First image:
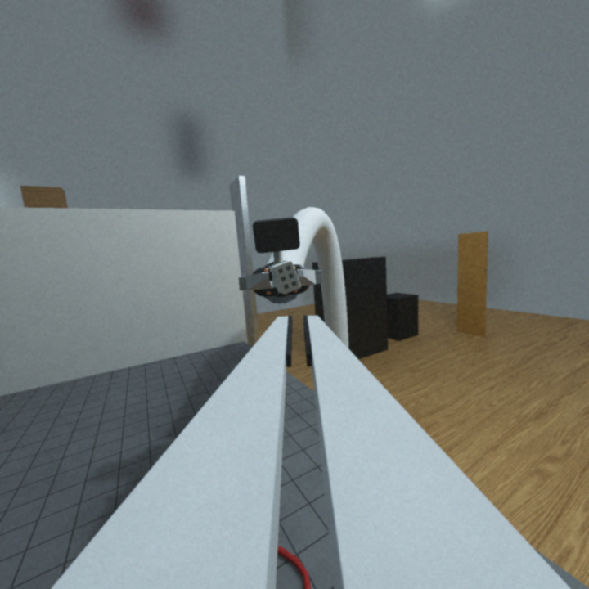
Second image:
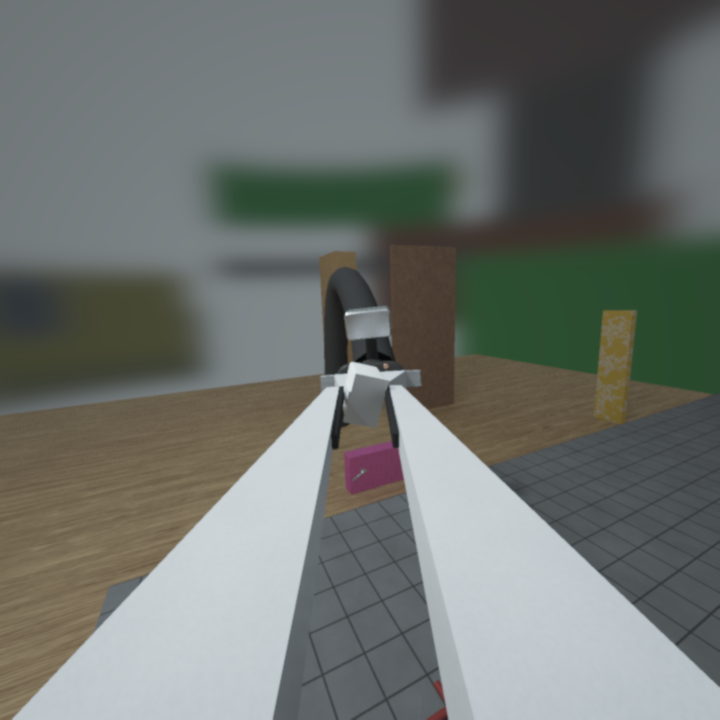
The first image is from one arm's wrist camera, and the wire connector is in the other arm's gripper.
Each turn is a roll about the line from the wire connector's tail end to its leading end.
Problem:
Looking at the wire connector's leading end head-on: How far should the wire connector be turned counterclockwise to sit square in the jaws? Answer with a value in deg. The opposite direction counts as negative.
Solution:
-15
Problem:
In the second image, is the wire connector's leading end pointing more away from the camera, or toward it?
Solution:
away
